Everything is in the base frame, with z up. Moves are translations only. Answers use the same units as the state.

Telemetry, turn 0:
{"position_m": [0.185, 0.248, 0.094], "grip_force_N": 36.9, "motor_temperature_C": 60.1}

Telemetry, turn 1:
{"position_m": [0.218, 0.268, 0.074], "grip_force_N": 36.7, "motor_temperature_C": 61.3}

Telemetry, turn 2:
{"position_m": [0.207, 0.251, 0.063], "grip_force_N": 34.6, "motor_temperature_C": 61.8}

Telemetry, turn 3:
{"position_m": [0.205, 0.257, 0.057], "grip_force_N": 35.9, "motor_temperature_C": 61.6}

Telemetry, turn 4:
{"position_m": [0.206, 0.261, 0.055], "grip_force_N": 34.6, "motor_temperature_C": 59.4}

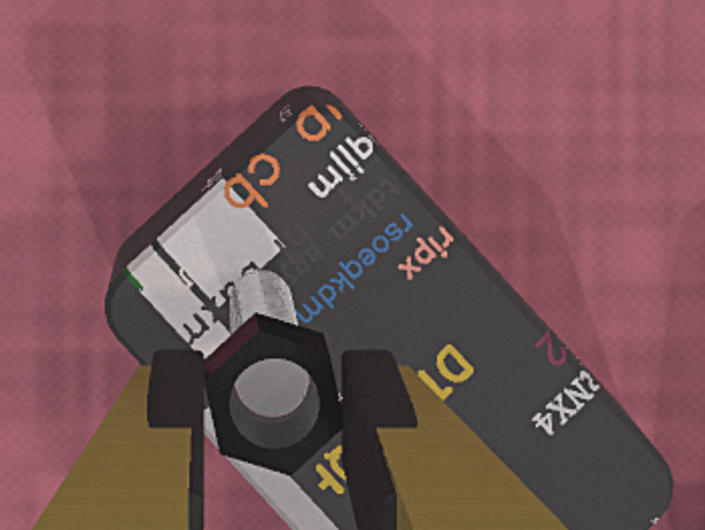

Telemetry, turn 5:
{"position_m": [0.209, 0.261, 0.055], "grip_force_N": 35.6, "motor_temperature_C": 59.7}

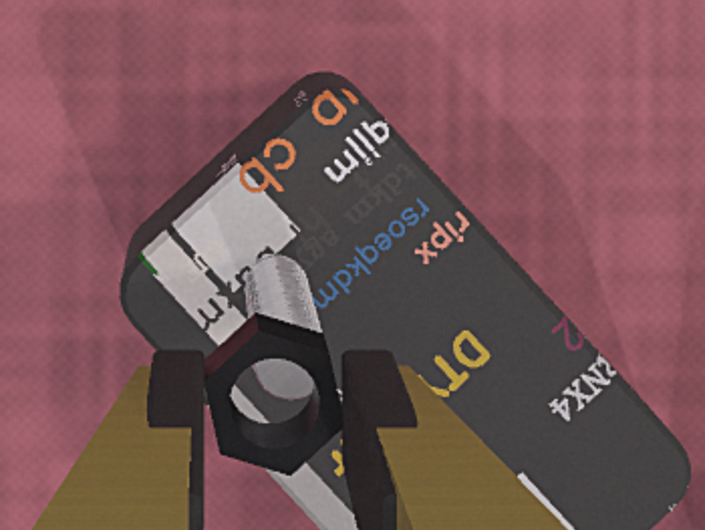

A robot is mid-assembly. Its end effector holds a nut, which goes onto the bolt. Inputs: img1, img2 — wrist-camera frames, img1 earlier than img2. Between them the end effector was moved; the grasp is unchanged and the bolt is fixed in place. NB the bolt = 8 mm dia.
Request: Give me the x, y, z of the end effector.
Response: [0.209, 0.261, 0.055]
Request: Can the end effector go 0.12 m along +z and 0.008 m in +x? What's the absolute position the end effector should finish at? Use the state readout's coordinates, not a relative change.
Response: [0.217, 0.261, 0.175]
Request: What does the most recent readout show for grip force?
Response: 35.6 N
